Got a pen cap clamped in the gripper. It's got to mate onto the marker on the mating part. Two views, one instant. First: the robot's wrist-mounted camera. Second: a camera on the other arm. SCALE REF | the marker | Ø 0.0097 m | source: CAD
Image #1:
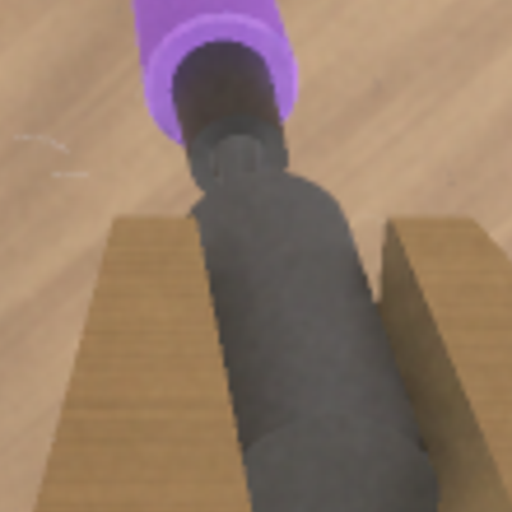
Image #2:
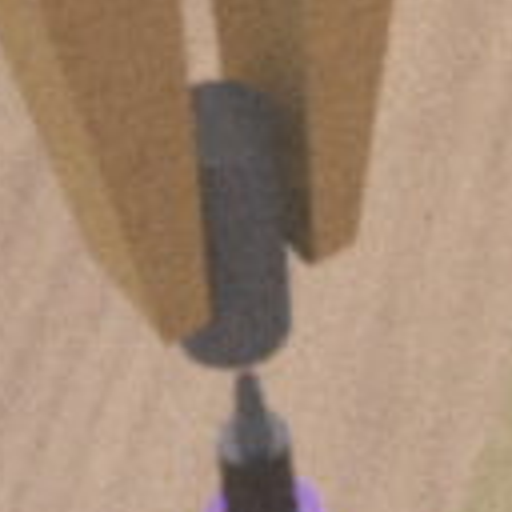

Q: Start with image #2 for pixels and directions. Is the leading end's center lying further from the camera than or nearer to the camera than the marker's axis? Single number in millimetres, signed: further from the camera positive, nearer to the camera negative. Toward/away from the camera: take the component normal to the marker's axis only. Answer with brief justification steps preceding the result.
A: Image #2: leading end at [234, 326], marker at [246, 380]
Image #1: leading end at [263, 247], marker at [251, 216]
Let g be the gap along the axis, d the offset away from image #2's camera, and s the offset to the right in image #2
s ≈ -0.7 mm
In image #2 it looks 6.3 mm out along the axis: 0.63 g + 0.77 d = 6.3
In image #1 it looks 2.5 mm out along the axis: 0.47 g - 0.67 d + 0.57 s = 2.5
Solving: g = 8.2 mm, d = 1.4 mm
So: 1.4
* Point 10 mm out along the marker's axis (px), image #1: [265, 276]
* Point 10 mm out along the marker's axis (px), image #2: [240, 325]
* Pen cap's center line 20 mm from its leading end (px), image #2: [222, 208]
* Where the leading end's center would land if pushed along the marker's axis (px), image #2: [239, 371]
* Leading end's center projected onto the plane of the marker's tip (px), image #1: [252, 198]
